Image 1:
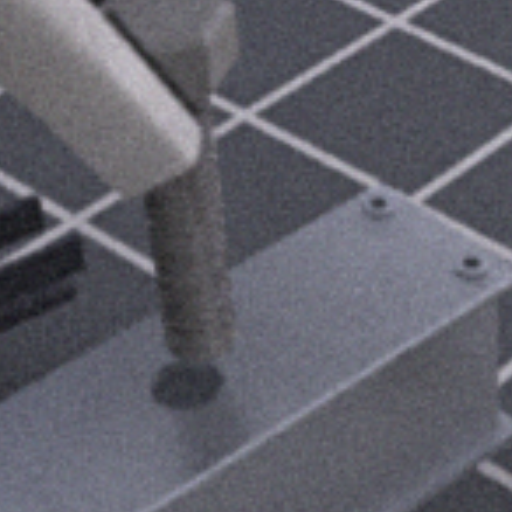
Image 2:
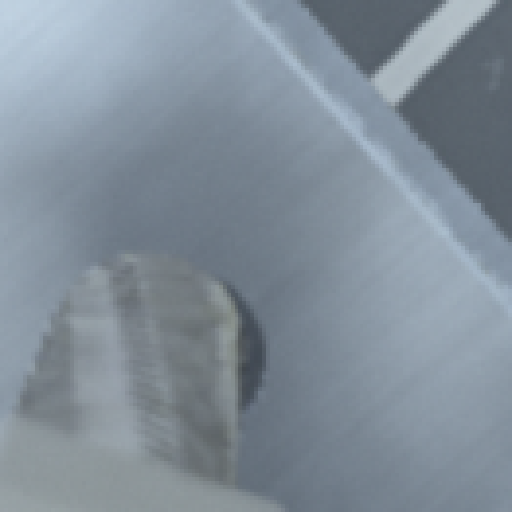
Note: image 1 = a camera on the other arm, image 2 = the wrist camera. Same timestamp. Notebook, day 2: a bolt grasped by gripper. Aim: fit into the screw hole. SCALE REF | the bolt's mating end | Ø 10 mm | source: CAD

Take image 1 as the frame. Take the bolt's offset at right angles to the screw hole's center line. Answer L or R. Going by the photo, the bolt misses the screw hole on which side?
R

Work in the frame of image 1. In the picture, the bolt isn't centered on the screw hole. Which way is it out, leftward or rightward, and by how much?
Rightward, 2.7 mm

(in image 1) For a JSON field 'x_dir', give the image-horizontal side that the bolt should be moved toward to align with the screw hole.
left
